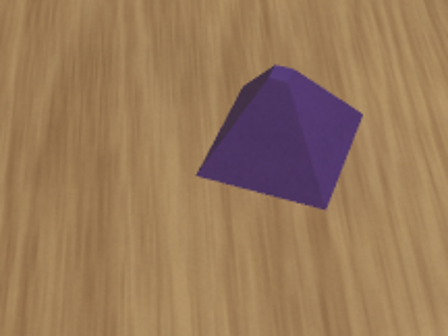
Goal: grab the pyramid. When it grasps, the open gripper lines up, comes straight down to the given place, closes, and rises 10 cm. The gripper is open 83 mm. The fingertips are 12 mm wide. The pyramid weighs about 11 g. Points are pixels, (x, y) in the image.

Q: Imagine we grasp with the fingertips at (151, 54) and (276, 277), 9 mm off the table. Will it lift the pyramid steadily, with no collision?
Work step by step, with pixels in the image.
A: Way in: clear.
The fingers overlap it by 1 mm from their tips.
They meet a corner or a slope.
That's too steep for friction to hold.
Answer: No
